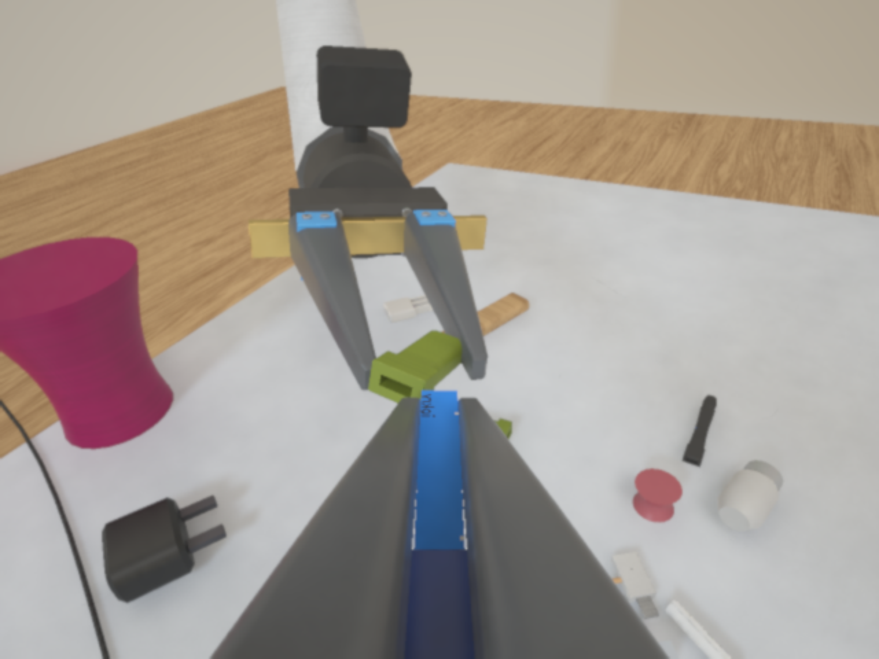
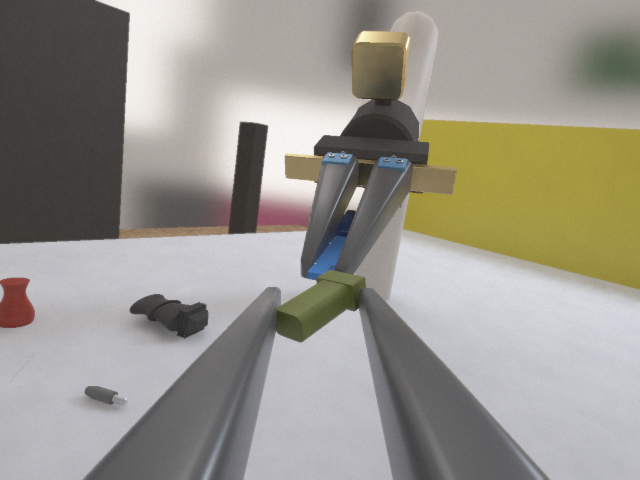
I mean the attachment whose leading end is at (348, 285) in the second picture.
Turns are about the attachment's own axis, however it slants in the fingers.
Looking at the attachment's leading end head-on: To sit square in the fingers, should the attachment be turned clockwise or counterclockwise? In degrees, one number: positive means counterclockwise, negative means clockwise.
10
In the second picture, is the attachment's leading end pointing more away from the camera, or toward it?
away
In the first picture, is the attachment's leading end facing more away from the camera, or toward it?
toward
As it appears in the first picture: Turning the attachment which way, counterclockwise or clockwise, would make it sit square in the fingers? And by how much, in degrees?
counterclockwise, 10°
